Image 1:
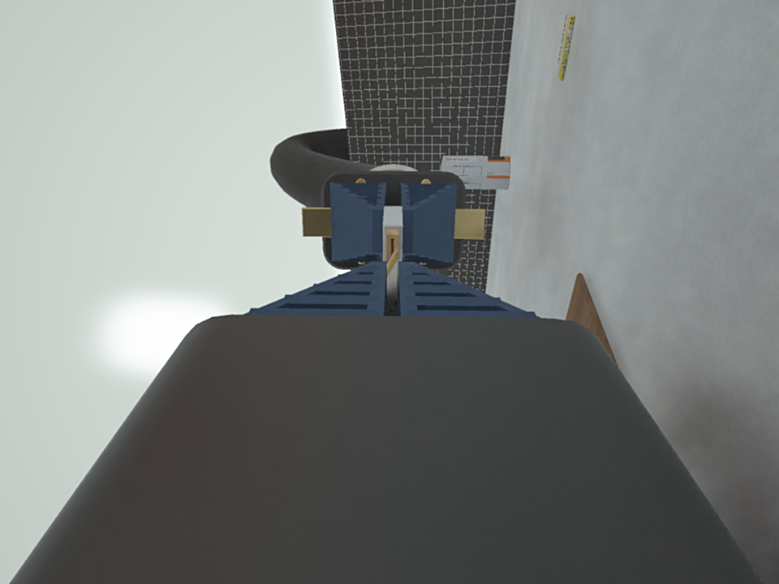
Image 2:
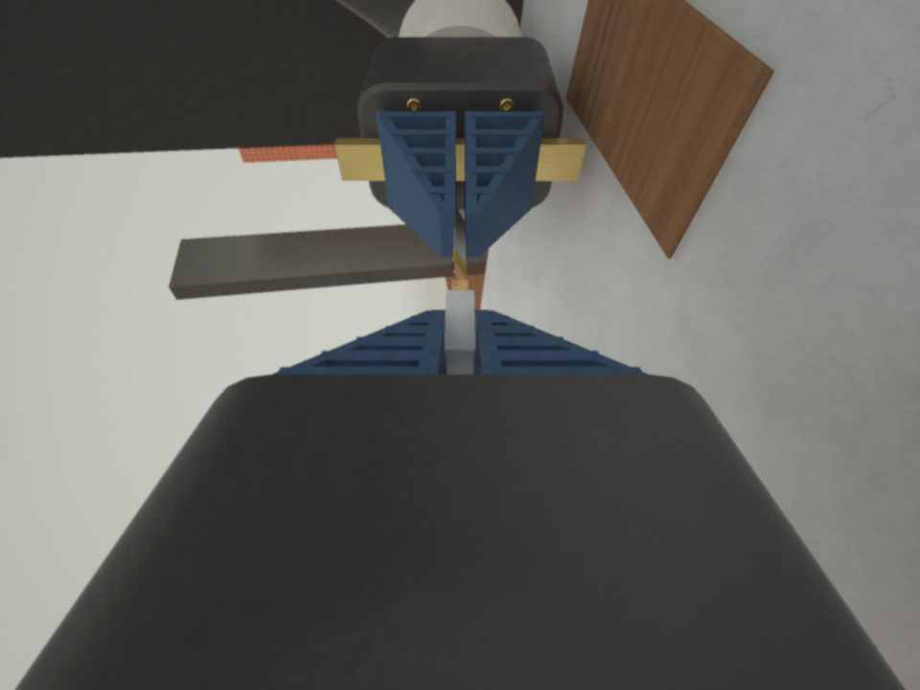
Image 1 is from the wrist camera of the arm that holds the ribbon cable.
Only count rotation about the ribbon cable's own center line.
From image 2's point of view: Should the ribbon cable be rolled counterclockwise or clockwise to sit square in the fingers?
clockwise
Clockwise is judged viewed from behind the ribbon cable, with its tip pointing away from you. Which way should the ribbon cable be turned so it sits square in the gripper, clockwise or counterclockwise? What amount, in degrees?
counterclockwise, 25.5°
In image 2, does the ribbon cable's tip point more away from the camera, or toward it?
toward
